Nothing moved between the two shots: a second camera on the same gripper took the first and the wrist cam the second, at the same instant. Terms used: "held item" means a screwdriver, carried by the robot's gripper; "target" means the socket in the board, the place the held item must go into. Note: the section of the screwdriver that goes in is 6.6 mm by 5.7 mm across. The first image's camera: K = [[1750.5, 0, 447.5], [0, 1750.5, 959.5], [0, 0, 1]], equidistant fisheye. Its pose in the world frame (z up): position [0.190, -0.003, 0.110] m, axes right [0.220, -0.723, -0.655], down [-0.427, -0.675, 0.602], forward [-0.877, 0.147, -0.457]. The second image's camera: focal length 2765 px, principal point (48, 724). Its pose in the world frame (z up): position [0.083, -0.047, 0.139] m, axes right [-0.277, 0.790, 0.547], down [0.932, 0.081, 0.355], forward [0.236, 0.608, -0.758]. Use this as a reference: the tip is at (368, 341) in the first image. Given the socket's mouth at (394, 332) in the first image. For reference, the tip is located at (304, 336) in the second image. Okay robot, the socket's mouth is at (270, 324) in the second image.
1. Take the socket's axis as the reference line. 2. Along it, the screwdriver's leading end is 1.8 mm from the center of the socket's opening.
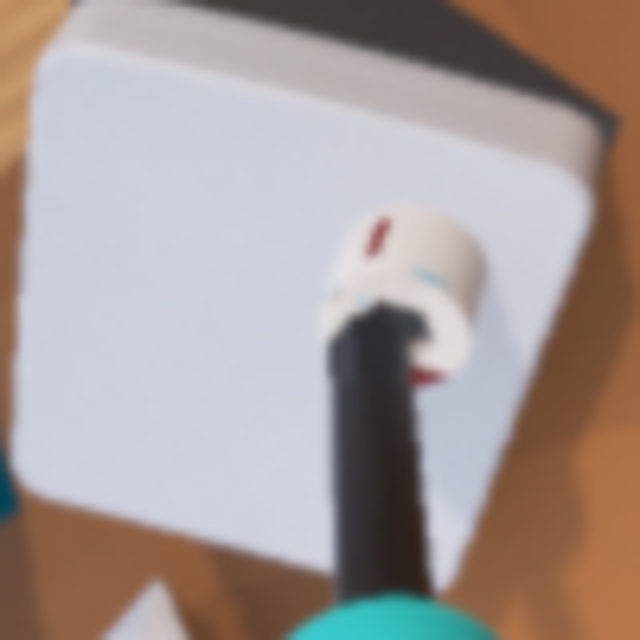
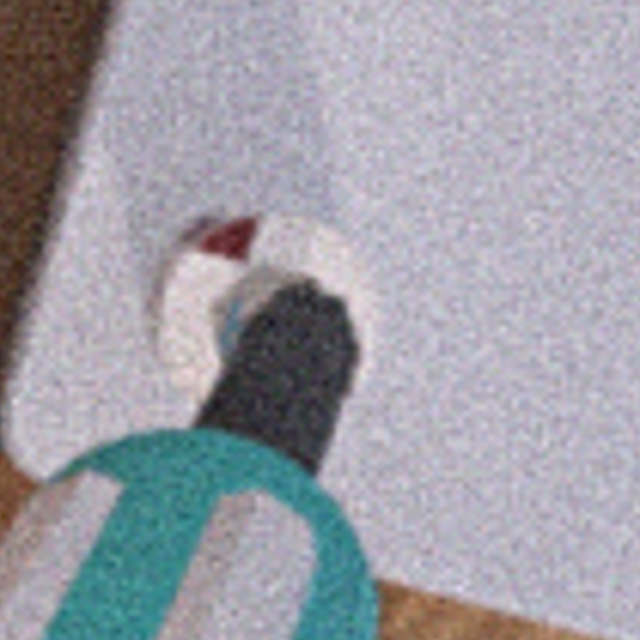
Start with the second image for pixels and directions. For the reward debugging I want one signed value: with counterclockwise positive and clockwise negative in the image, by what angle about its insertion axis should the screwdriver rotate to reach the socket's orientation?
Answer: -5°

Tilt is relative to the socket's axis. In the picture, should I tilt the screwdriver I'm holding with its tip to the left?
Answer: Yes

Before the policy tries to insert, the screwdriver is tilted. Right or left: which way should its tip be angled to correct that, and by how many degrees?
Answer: Left, 14 degrees

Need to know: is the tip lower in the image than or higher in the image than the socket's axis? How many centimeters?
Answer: lower, 0.05 cm

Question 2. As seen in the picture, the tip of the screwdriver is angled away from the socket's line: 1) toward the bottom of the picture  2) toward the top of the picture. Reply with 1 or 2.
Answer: 2

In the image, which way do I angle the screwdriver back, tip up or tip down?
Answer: Tip down
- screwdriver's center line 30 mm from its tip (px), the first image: (383, 581)
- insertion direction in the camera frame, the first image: [0.18, -0.87, 0.46]
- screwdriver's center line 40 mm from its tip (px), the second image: (191, 598)
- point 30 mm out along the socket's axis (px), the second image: (355, 402)
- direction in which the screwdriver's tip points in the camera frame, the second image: [0.20, -0.40, 0.89]
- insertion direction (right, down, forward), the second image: [-0.05, -0.26, 0.96]
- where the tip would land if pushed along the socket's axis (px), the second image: (299, 332)
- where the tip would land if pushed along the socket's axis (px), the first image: (373, 326)
